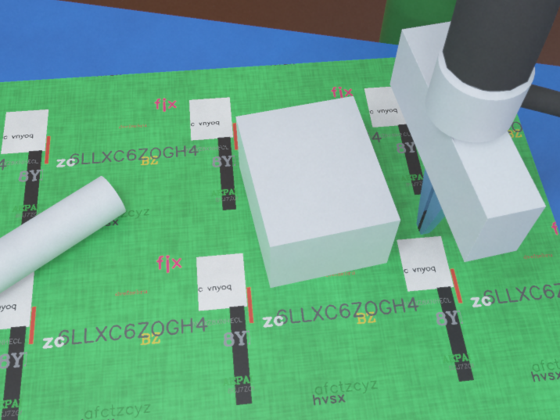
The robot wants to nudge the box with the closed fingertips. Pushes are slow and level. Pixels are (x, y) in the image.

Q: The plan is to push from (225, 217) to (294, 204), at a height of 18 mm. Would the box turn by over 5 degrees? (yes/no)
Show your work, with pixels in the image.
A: In the image, it goes mostly right.
The center of mass is at (312, 190). Projected to the push's height, it's at (311, 200).
The push's line passes through the center of mass.
Pushing right, through the center of mass, slides it with almost no turn.
Answer: no
